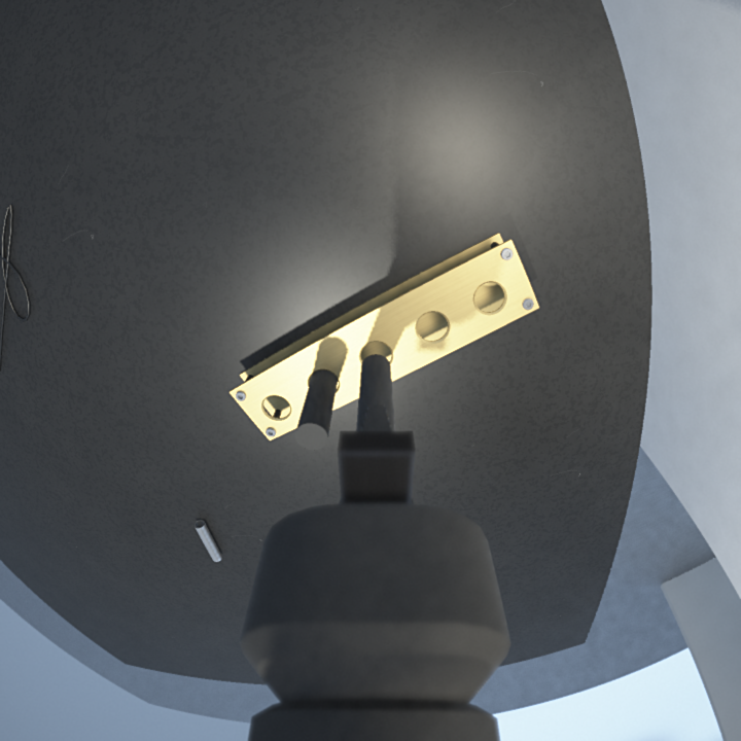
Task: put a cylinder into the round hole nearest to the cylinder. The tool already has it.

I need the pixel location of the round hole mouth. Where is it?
[376, 356]
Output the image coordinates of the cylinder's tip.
[375, 367]
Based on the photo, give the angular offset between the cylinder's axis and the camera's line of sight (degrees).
28 degrees
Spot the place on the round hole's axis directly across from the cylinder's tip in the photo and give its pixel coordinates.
[376, 367]
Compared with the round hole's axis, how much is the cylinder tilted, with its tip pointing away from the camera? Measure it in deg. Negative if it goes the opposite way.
0
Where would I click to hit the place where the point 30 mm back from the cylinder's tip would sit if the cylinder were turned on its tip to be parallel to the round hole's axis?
[375, 398]
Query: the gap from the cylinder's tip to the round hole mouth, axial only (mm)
13.1 mm
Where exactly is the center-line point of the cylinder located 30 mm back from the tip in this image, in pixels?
[375, 398]
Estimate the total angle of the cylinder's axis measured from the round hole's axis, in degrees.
0 degrees
